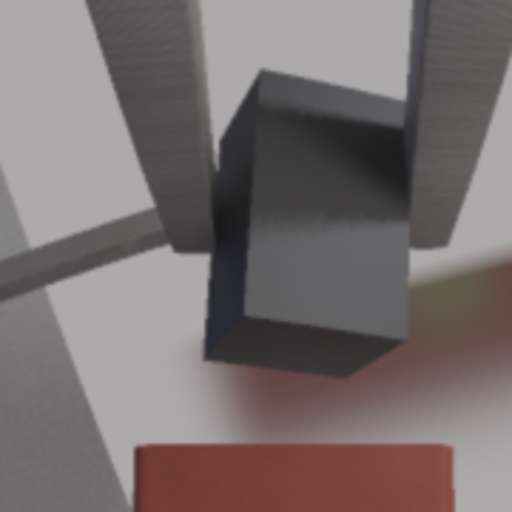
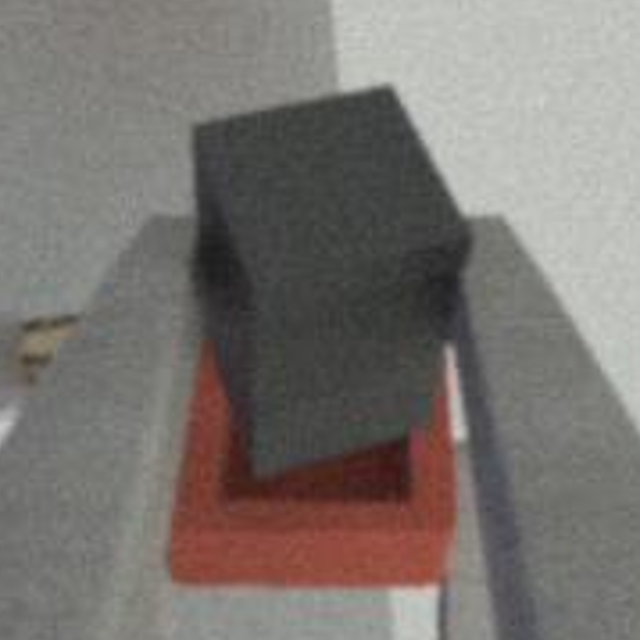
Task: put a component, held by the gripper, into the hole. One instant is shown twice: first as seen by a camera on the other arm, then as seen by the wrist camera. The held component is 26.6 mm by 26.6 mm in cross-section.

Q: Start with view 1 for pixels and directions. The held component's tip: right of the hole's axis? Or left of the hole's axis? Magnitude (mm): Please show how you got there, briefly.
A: Tip at (299, 350), hole at (301, 466)
Gap along the axis ≈ 18.7 mm
Pushed straight in, it lands at (299, 462)
Its miss has a component of 1.6 px left
Scale that way ≈ 6.12 px/mm
Offset = 1.6 / 6.12 = 0.3 mm
=> Left, 0.3 mm

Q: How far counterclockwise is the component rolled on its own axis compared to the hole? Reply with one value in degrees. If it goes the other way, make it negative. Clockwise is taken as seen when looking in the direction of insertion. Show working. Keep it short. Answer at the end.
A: Across its tip, its midline runs from (221, 339) to (374, 361)
Matched to the hole, that would run from (219, 347) to (380, 354)
So it's rolled about 19° counterclockwise
=> 19

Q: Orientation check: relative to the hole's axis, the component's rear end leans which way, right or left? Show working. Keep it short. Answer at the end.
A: Tip at (299, 350)
30 mm back along its center line: (307, 187)
If it were straight, that would be at (300, 186)
The difference has a component of 7.3 px right
At about 5.79 px/mm, that's 7.3 / 5.79 = 1.3 mm
Its rear end leans asin(1.3 / 30) = 2° that way, so its tip points left
=> Right

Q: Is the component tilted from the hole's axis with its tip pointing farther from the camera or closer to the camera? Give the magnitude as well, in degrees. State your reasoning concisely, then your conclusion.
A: Tip at (299, 350)
30 mm back along its center line: (307, 187)
If it were straight, that would be at (300, 186)
The difference has a component of 1.1 px farther from the camera
At about 2.45 px/mm, that's 1.1 / 2.45 = 0.4 mm
Its rear end leans asin(0.4 / 30) = 1° that way, so its tip points closer to the camera
=> Closer, 1 degree

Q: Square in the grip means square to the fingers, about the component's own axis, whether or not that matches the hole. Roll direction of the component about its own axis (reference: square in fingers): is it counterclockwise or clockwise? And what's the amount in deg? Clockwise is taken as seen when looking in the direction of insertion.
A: Counterclockwise, 19 degrees

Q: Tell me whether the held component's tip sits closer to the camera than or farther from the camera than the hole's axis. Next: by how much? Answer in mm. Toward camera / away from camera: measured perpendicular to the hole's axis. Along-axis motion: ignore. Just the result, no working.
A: Closer, 4.2 mm

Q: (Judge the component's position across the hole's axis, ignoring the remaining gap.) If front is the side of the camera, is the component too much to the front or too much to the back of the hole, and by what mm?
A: Too much to the front, 4.2 mm.

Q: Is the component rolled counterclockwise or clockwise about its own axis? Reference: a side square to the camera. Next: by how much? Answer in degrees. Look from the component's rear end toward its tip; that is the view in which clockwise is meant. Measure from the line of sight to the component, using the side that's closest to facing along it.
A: Counterclockwise, 18 degrees
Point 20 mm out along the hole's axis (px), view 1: (301, 349)
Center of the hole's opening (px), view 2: (313, 415)
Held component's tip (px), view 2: (311, 377)
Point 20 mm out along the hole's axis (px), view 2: (313, 348)
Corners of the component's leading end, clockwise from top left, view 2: (200, 328), (364, 287), (428, 427), (252, 477)
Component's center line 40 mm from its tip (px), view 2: (326, 199)
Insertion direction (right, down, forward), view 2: [-0.02, 0.60, 0.80]
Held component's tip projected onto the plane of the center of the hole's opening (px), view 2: (311, 438)
